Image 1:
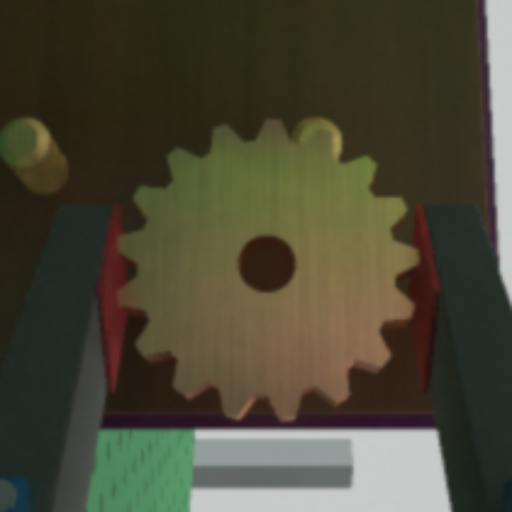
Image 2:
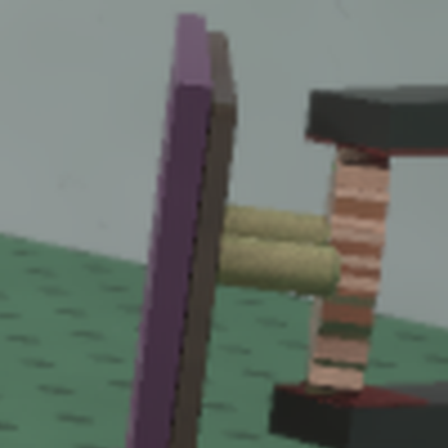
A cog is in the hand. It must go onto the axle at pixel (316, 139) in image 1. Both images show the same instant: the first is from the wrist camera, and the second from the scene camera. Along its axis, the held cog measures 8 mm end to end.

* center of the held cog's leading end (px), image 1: [267, 274]
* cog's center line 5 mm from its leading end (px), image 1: [267, 268]
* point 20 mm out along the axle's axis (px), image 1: [323, 94]
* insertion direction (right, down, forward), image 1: [0.00, 0.24, 0.97]
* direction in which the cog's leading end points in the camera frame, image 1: [0.01, 0.25, 0.97]
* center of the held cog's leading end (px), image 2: [321, 269]
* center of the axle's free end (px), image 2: [329, 239]
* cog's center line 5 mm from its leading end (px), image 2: [351, 272]
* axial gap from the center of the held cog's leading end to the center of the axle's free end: 0 mm
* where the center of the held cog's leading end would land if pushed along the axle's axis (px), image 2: [319, 268]
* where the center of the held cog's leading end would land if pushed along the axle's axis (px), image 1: [267, 275]
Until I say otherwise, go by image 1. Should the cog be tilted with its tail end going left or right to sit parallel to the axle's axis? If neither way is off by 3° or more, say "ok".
ok
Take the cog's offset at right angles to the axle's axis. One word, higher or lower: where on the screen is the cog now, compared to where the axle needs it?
lower
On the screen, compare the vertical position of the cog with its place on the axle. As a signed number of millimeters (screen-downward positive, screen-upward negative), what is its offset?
+20 mm
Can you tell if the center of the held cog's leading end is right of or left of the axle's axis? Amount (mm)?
left, 7 mm
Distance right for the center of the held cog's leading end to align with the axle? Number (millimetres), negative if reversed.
7
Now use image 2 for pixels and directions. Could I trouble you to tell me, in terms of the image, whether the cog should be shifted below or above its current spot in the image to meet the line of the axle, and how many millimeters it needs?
Above, 5 mm
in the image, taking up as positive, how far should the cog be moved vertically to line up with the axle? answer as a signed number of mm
+5 mm
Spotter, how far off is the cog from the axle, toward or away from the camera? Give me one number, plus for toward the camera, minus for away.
-21 mm
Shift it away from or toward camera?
Toward
